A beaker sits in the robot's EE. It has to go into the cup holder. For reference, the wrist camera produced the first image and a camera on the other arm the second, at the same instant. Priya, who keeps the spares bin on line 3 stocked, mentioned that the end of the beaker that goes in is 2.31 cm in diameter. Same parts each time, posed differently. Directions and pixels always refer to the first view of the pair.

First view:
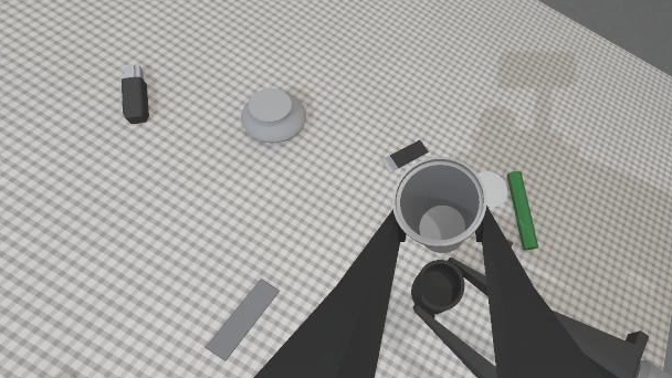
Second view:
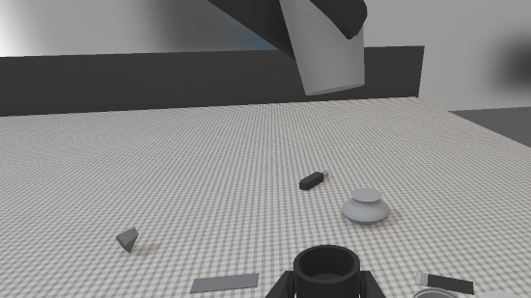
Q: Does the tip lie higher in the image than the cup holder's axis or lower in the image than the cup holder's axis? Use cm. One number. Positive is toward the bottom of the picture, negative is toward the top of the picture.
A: -1.51
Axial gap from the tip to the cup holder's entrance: 6.90 cm

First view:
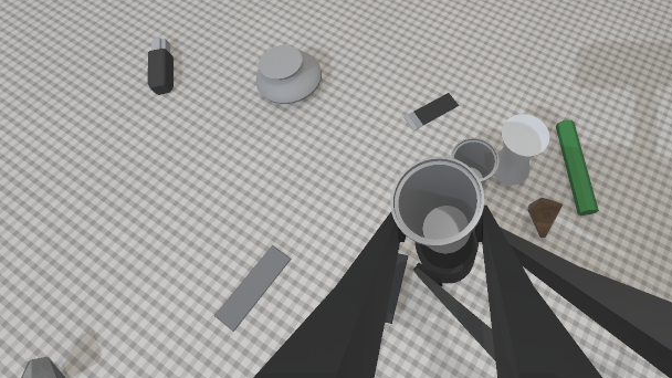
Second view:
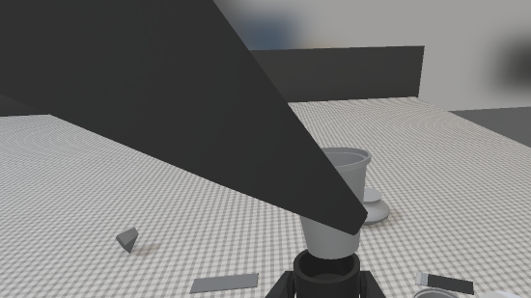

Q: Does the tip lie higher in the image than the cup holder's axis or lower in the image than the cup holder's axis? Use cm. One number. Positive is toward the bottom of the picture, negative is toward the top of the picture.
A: -0.43
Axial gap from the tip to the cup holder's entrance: 0.70 cm

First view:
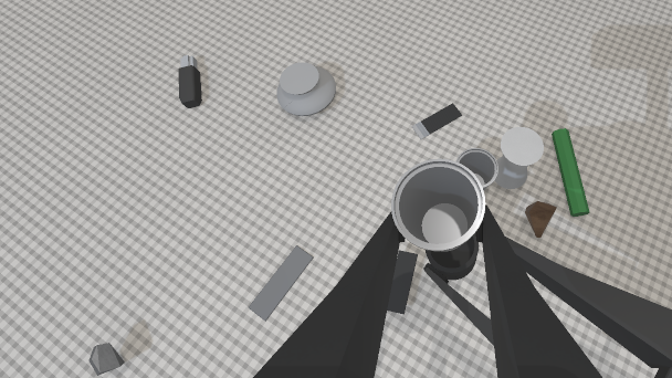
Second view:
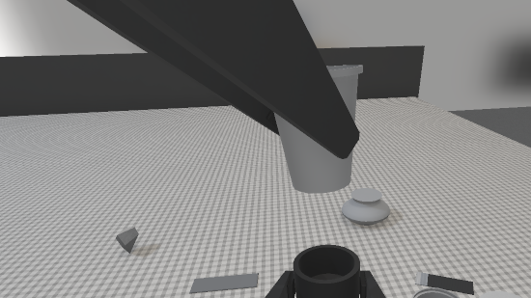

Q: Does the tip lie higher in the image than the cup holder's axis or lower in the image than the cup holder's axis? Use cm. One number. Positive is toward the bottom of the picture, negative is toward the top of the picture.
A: -0.09
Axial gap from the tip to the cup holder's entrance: 3.72 cm

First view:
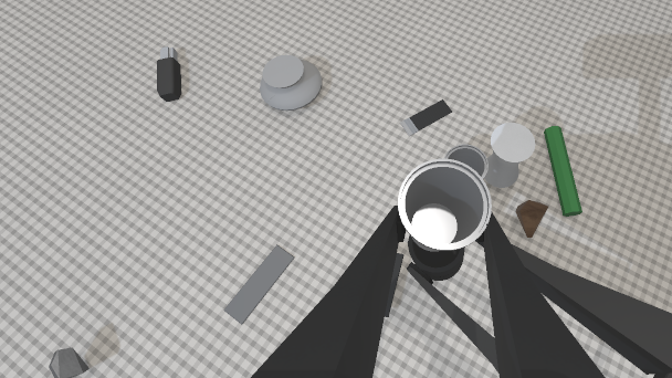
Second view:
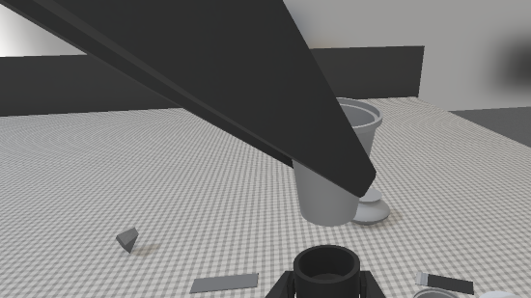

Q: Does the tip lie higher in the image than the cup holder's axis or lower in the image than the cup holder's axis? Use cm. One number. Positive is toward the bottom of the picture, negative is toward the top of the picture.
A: -0.20
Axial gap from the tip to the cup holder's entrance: 2.54 cm

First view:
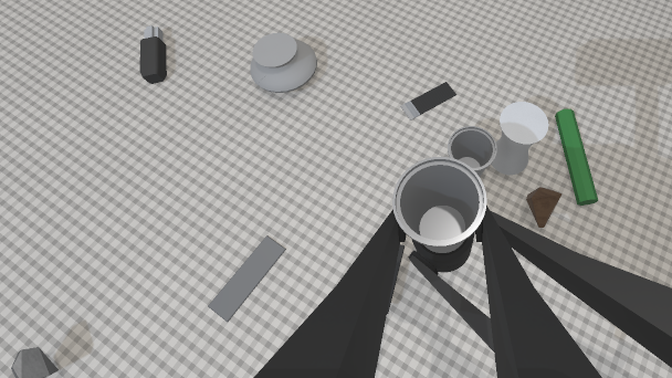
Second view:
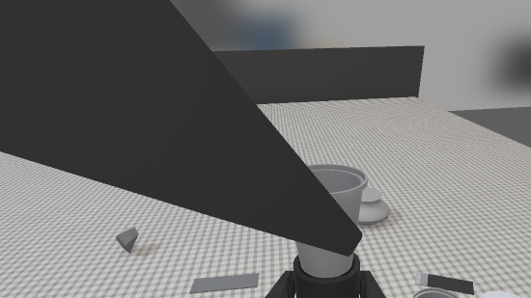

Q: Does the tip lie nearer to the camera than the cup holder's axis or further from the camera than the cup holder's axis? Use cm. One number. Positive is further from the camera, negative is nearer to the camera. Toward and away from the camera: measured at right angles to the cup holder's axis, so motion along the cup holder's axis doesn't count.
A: 0.00
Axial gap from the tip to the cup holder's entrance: 0.02 cm
